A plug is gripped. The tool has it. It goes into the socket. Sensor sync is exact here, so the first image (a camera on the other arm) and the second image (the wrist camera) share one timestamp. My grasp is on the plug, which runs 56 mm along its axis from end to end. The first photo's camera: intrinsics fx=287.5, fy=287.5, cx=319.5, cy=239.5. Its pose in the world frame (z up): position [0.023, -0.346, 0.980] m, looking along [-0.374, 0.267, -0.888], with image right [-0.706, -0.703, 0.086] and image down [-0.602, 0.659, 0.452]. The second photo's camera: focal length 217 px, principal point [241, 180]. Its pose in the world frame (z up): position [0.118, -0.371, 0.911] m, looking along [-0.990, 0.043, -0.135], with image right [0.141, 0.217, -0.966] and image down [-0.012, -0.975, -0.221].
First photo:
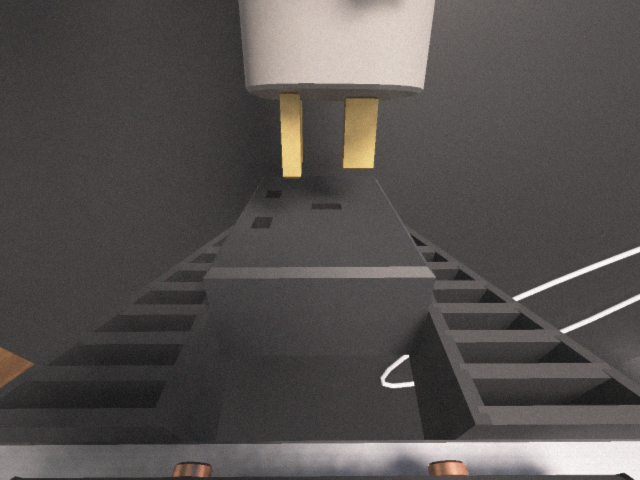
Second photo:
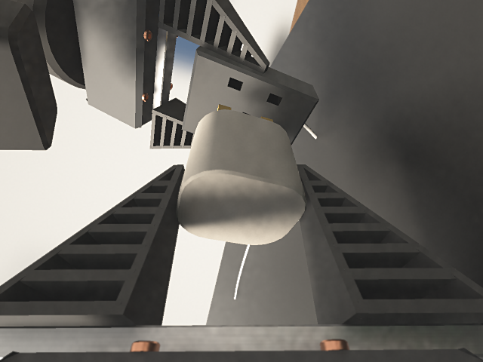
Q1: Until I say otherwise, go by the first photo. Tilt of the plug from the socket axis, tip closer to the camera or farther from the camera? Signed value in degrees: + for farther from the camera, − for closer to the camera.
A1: -5.3
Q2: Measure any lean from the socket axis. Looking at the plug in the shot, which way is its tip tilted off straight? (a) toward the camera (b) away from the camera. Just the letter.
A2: a
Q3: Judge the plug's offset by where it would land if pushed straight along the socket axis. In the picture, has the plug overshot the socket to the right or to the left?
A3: It has overshot to the right.
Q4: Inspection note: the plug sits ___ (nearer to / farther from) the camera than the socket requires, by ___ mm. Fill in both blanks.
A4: Nearer to, 1 mm
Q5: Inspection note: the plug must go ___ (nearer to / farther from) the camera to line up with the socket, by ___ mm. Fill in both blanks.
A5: Farther from, 1 mm
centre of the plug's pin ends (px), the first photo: [329, 168]
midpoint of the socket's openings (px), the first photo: [300, 206]
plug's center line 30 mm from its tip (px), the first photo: [332, 37]
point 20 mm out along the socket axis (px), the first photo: [298, 135]
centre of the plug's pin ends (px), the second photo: [239, 130]
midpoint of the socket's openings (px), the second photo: [248, 108]
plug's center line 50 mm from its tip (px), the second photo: [239, 203]
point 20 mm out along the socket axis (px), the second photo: [246, 126]
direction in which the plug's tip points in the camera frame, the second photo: [-0.01, -0.70, 0.71]
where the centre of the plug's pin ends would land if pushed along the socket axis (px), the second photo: [241, 120]
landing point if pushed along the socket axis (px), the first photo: [329, 208]
